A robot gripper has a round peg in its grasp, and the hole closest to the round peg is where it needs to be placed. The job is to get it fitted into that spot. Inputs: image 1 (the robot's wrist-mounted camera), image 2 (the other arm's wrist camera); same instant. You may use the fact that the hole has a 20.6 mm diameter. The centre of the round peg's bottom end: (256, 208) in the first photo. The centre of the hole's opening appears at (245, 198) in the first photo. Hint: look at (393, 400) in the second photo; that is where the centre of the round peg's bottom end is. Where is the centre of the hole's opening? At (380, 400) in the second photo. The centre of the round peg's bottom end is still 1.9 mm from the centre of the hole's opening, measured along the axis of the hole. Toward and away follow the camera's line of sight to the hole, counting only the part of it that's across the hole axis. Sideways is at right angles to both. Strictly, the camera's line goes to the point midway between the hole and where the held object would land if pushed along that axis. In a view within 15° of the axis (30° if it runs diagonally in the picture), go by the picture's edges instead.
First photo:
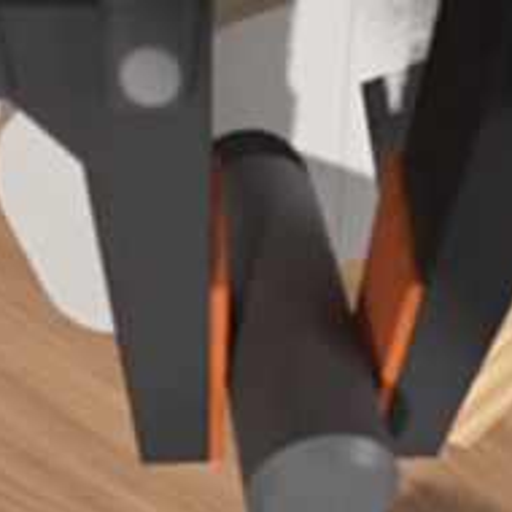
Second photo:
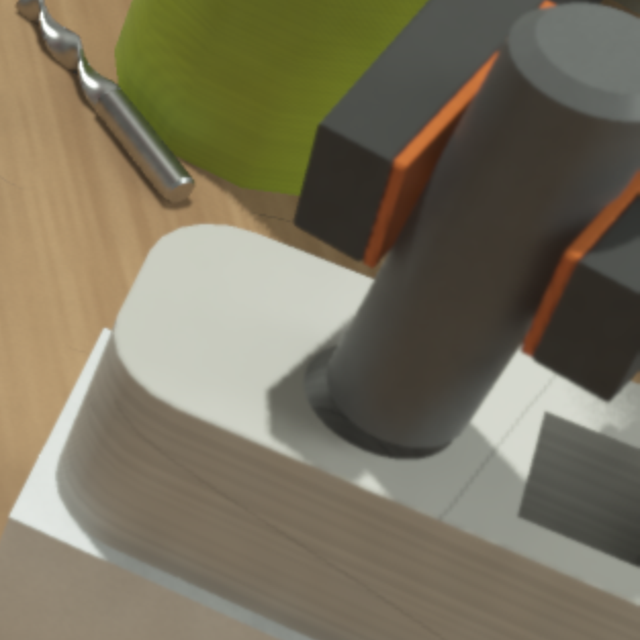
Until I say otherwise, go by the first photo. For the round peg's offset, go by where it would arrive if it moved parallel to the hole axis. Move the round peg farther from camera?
No

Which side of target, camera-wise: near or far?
Far.

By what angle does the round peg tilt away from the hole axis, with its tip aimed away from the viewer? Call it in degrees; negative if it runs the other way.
-3

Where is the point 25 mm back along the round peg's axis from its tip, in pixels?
(280, 310)

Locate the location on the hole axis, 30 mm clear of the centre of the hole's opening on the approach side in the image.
(272, 311)

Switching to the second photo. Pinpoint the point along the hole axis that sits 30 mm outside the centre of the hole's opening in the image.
(475, 243)

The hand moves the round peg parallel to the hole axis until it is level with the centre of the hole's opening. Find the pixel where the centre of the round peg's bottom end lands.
(387, 409)

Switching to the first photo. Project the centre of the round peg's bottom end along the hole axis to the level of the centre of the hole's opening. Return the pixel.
(254, 202)

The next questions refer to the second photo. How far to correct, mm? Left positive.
1.3 mm

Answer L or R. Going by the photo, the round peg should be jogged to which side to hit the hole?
L

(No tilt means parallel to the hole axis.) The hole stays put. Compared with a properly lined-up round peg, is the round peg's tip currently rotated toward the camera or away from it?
The tip is rotated 3° away from the camera.

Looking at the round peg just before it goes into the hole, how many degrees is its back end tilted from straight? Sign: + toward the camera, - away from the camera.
+3°
